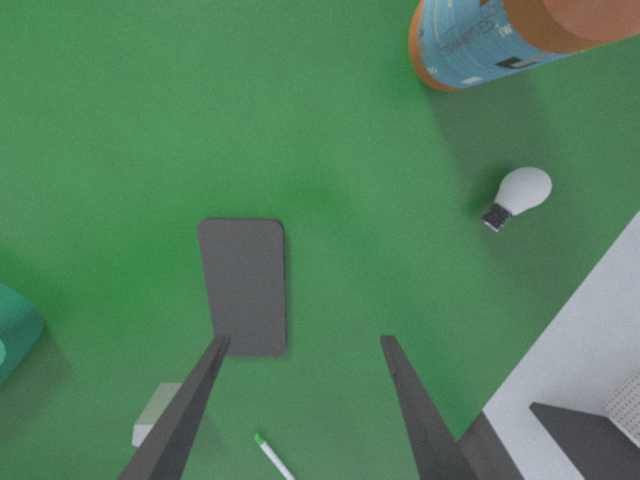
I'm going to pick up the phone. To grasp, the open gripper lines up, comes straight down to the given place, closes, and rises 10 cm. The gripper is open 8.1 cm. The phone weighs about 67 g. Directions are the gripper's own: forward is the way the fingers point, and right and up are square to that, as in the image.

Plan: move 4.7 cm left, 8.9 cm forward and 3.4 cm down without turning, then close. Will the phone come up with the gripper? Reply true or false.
false

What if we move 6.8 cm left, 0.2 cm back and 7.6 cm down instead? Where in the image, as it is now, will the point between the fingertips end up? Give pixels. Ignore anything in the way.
(199, 432)

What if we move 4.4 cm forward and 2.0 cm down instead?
(307, 314)

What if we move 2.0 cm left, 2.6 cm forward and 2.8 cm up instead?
(272, 268)

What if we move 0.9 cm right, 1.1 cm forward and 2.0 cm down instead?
(321, 349)

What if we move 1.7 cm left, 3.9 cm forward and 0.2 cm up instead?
(283, 292)

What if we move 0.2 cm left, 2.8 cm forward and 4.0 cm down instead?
(304, 352)

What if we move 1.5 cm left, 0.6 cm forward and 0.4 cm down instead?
(279, 336)
